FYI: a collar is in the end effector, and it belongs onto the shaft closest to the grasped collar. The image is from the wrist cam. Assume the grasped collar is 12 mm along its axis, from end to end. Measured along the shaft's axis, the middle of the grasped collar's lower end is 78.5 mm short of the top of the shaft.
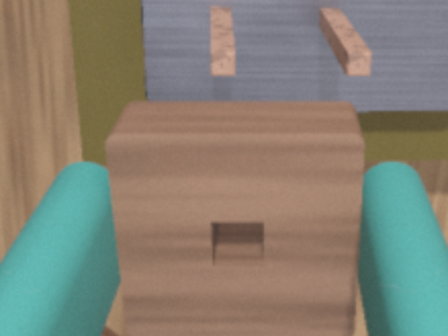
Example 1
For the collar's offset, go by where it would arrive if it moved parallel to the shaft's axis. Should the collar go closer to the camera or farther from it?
Farther

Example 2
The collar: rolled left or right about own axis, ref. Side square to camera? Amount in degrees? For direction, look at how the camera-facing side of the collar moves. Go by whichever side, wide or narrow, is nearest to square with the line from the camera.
6.5° left

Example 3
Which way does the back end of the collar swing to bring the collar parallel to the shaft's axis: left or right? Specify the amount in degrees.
5.5° right

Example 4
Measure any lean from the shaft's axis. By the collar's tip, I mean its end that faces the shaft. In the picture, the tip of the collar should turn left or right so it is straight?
left

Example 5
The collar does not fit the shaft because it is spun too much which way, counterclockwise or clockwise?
counterclockwise

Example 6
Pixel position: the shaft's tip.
[222, 64]

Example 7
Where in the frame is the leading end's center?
[242, 201]

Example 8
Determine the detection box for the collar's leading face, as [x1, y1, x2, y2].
[123, 100, 356, 290]

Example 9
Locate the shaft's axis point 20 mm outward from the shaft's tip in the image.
[224, 91]

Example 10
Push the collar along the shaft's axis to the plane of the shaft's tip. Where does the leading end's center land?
[230, 52]

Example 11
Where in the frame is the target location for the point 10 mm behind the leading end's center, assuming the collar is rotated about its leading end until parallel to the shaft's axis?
[245, 237]

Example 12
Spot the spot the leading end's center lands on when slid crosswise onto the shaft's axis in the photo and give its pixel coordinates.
[230, 221]
